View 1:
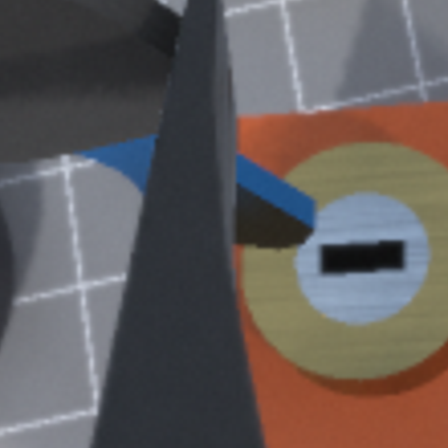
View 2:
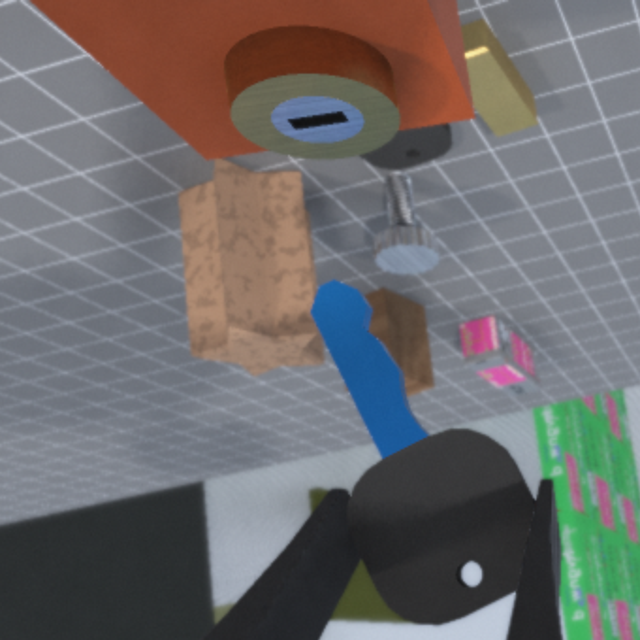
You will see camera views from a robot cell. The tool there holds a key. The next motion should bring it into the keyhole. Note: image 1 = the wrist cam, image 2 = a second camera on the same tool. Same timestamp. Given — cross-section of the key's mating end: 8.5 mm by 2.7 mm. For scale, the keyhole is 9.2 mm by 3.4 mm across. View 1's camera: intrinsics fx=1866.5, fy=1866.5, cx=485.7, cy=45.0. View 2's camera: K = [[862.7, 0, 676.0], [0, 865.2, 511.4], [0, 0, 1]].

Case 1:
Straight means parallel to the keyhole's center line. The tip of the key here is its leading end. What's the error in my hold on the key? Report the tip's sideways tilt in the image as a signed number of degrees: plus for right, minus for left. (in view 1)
17°
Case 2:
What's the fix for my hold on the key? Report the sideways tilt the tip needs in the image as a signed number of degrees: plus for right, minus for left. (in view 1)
-17°
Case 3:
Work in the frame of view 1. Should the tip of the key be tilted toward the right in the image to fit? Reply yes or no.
no
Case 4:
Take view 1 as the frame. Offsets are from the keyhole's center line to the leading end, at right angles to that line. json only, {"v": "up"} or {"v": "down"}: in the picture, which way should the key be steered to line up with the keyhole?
{"v": "up"}
